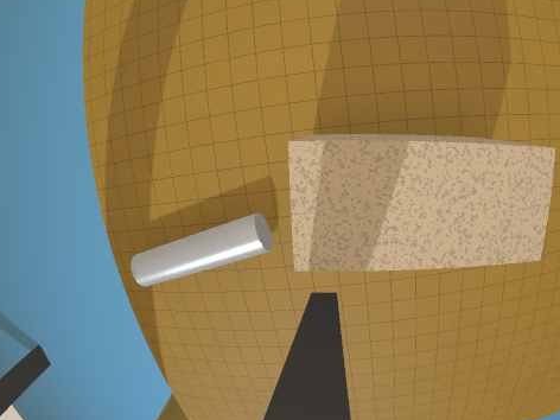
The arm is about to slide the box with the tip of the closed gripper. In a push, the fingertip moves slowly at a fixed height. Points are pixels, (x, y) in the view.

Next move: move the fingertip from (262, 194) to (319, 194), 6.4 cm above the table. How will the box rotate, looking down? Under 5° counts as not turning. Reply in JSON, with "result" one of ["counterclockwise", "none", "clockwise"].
{"result": "none"}
